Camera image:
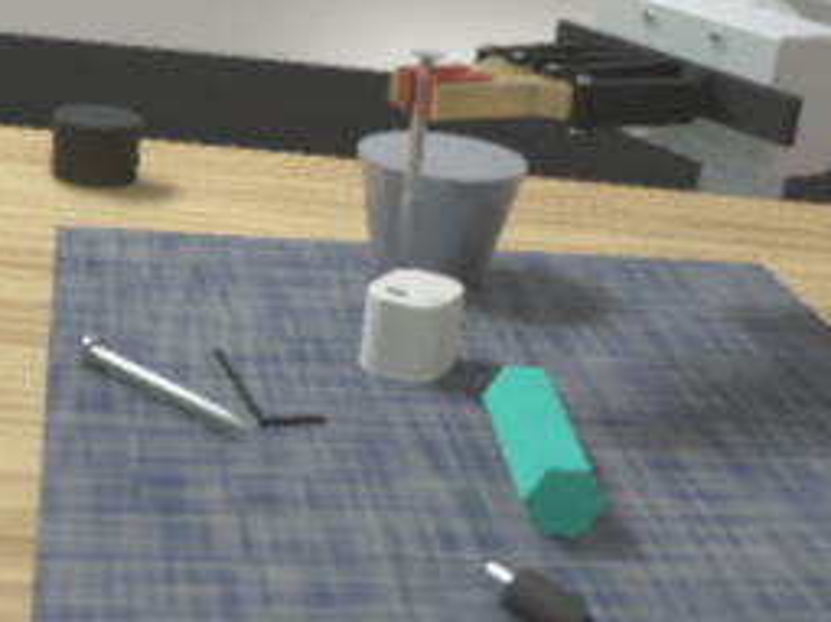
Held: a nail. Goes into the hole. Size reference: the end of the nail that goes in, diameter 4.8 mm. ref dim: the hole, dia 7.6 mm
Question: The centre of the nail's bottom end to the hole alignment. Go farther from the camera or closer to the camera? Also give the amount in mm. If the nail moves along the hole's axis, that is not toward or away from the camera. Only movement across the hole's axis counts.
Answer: Unclear from this view: somewhere between 3.0 mm closer and 11.0 mm farther. A closer look or another angle would help.

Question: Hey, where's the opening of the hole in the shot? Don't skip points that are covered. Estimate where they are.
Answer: (399, 291)

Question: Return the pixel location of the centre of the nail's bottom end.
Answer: (403, 258)

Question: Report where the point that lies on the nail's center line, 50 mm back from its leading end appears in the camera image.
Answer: (420, 113)

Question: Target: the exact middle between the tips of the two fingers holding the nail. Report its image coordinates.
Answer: (414, 93)

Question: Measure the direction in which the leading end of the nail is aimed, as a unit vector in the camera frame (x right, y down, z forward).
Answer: [-0.11, 0.95, 0.31]

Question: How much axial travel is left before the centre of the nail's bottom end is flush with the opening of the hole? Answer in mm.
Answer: 11.4 mm

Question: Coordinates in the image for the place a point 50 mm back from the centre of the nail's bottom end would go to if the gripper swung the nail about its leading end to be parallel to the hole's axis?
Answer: (420, 113)

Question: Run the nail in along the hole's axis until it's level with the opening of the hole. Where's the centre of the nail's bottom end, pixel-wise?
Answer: (399, 290)
